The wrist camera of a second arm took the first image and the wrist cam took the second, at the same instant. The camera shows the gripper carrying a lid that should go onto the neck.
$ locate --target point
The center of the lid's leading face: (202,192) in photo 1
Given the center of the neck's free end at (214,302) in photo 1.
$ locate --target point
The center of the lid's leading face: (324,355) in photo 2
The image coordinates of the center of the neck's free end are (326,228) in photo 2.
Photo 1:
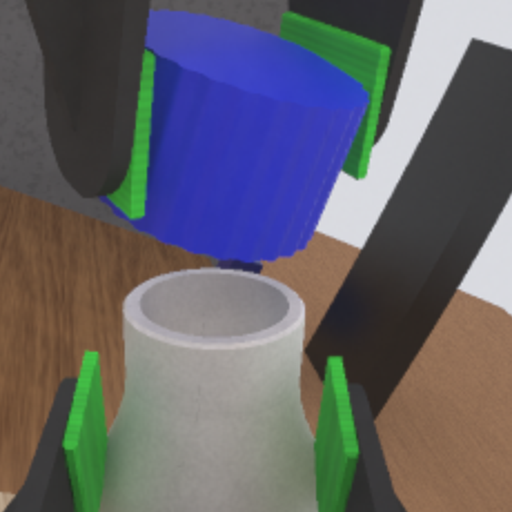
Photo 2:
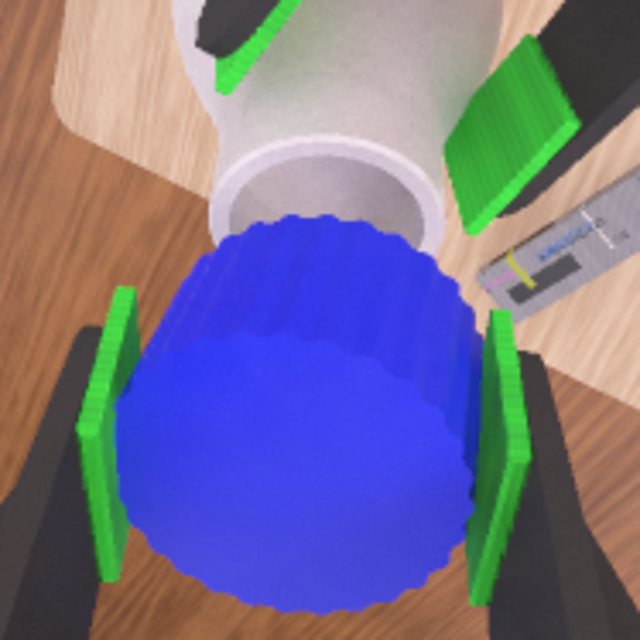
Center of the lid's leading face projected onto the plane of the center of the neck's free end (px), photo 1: (201,296)
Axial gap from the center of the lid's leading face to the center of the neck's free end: 16 mm
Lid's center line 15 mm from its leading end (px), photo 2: (297,447)
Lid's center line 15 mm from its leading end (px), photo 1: (235,94)
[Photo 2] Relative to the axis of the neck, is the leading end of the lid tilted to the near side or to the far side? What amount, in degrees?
Far side, 17°
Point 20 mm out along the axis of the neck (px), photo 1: (217,166)
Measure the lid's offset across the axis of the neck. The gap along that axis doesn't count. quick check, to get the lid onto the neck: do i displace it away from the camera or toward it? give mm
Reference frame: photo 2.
toward the camera, 3 mm
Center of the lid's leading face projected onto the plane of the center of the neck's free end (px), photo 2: (330,245)
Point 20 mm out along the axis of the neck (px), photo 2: (317,373)
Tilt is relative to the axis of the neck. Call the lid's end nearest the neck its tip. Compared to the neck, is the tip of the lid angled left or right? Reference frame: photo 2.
Right.
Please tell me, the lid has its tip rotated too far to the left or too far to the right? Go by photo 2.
Too far to the right.
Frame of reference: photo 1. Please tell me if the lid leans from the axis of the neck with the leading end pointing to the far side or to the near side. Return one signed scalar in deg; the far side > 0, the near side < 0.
11
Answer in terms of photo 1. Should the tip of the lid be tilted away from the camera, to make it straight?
No
